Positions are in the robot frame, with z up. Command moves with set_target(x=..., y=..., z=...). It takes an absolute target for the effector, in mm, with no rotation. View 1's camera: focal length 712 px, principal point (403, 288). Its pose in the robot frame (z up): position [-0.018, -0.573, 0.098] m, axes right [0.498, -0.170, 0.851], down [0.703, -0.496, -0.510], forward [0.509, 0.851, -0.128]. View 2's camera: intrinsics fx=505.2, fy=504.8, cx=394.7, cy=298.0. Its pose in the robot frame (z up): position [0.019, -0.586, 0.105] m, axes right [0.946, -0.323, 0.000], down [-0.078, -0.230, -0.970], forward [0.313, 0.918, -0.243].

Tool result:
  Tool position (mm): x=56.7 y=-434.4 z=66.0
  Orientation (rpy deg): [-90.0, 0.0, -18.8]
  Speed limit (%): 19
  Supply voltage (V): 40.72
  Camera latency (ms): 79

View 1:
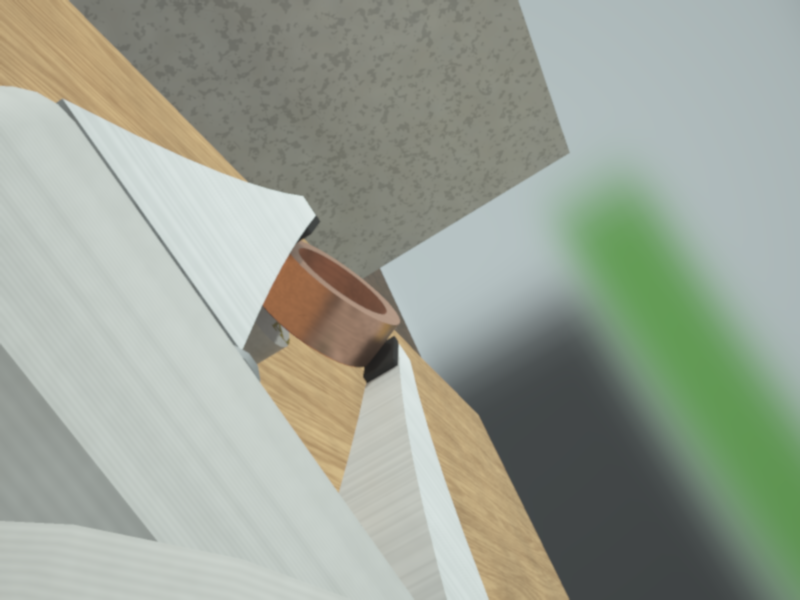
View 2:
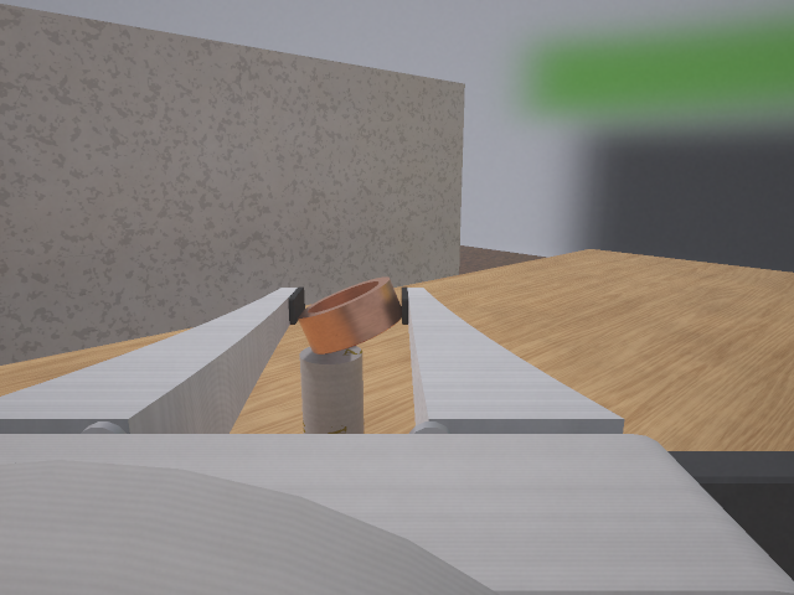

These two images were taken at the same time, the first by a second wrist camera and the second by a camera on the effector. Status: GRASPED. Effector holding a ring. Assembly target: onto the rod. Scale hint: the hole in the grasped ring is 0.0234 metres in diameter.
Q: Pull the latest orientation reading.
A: [-90.0, 0.0, -18.8]

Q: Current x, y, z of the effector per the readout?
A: x=56.7 y=-434.4 z=66.0

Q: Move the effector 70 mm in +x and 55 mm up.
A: set_target(x=126.7, y=-434.4, z=121.0)

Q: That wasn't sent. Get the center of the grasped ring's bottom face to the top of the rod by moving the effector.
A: set_target(x=48.5, y=-432.3, z=59.2)
